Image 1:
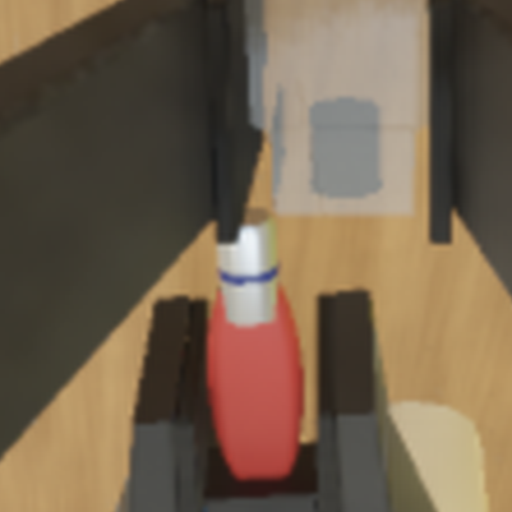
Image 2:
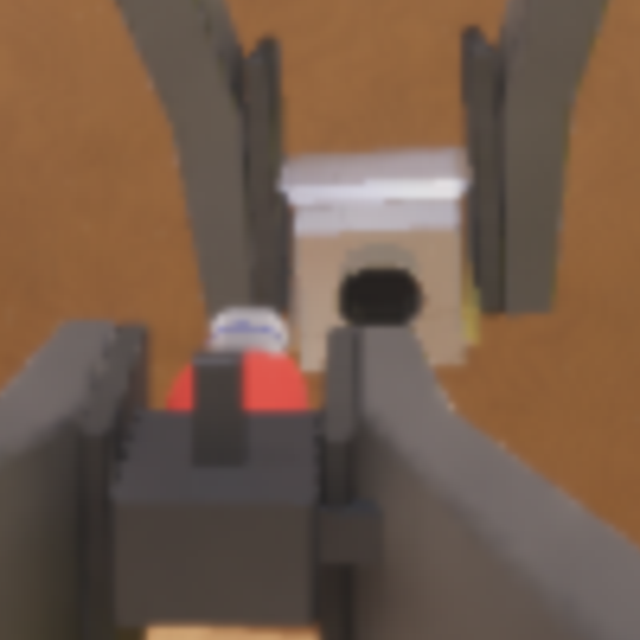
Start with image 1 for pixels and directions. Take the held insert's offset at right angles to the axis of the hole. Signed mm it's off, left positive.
9.9 mm
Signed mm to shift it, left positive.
-9.9 mm
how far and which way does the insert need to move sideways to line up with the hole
9.9 mm right
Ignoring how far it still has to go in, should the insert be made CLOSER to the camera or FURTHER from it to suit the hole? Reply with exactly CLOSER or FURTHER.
CLOSER
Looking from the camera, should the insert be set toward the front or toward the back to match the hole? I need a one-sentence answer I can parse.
It should be set toward the front.
